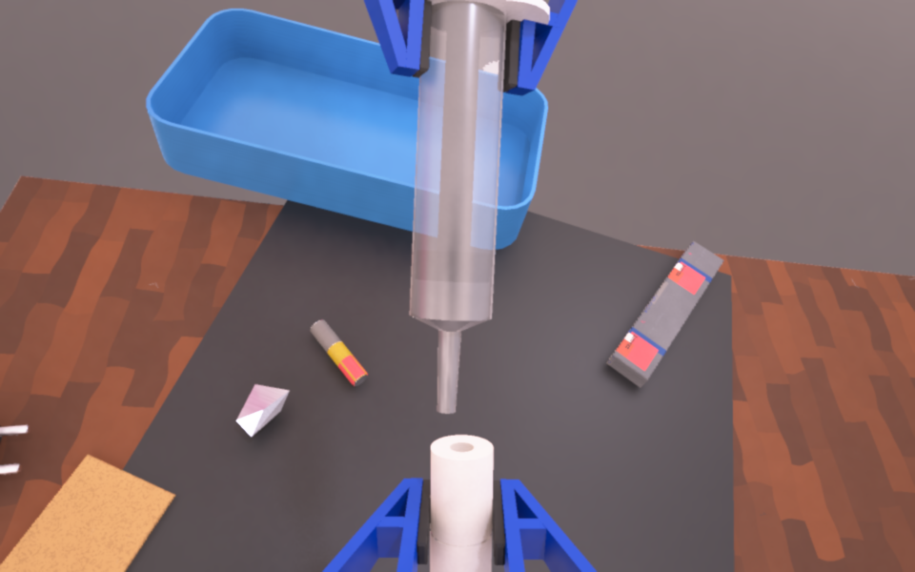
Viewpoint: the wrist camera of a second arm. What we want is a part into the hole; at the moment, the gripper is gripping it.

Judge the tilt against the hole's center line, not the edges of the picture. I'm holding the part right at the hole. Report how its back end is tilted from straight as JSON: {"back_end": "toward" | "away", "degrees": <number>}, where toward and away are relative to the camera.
{"back_end": "away", "degrees": 5.0}

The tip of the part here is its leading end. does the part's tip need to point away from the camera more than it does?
yes

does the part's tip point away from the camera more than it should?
no

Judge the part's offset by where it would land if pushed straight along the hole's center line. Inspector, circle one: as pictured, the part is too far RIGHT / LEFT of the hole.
Left

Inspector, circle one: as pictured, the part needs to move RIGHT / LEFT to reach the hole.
Right

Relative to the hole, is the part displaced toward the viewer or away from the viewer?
Away from the viewer

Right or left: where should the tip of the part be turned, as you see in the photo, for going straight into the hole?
right

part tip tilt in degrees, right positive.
-2.2

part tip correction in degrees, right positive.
2.2
